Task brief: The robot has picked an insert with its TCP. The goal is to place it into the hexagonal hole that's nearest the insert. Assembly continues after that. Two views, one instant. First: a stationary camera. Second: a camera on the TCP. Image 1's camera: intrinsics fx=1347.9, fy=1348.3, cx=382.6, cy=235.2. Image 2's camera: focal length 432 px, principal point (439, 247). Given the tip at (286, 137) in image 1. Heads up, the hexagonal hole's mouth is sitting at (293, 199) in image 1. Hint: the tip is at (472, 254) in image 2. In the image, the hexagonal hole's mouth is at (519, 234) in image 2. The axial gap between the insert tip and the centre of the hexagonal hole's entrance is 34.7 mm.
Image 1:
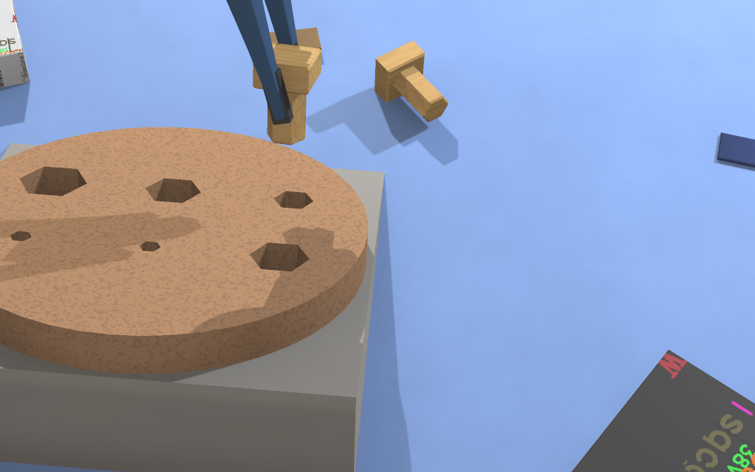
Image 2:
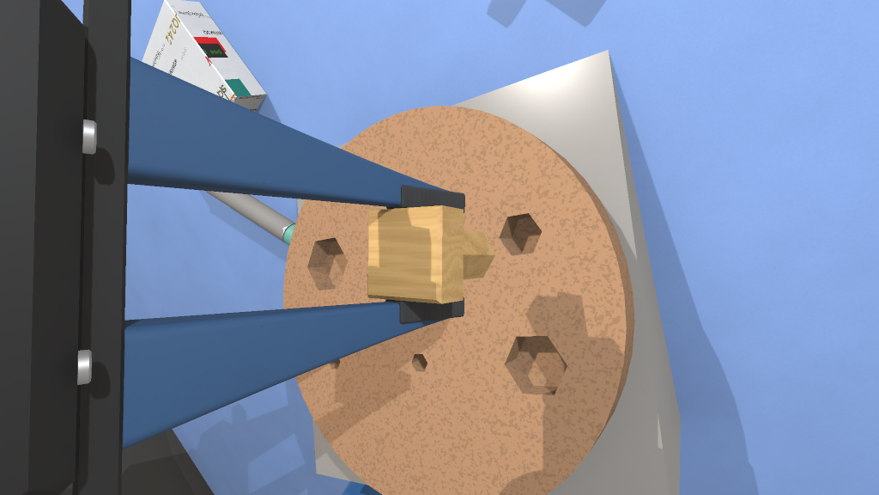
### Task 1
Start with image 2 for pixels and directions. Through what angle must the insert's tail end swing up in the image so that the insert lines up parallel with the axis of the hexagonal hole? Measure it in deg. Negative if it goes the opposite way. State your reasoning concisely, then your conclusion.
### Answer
Tip at (472, 254)
30 mm back along its center line: (420, 254)
If it were straight, that would be at (420, 254)
The difference has a component of 0.0 px up in the image
At about 3.67 px/mm, that's 0.0 / 3.67 = 0.0 mm
Its tail end leans asin(0.0 / 30) = 0° that way
Final answer: 0
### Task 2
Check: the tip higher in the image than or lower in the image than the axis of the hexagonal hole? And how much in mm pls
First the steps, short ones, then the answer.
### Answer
Tip at (472, 254), hexagonal hole at (519, 234)
Gap along the axis ≈ 34.7 mm
Pushed straight in, it lands at (514, 255)
Its miss has a component of 20.8 px down in the image
Scale that way ≈ 2.52 px/mm
Offset = 20.8 / 2.52 = 8.3 mm
Final answer: lower, 8.3 mm
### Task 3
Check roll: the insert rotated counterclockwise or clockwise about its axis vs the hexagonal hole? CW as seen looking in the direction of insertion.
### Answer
clockwise
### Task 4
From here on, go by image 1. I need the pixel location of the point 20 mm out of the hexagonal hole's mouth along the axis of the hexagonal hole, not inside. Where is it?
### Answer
(294, 160)
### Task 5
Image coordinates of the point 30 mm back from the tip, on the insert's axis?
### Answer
(287, 74)
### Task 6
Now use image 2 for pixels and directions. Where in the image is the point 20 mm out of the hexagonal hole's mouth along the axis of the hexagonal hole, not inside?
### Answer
(498, 232)
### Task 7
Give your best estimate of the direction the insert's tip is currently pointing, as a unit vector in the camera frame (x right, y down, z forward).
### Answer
[0.54, 0.02, 0.84]
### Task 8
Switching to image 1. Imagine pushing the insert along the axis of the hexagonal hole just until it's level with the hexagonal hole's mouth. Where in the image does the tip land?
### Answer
(284, 207)
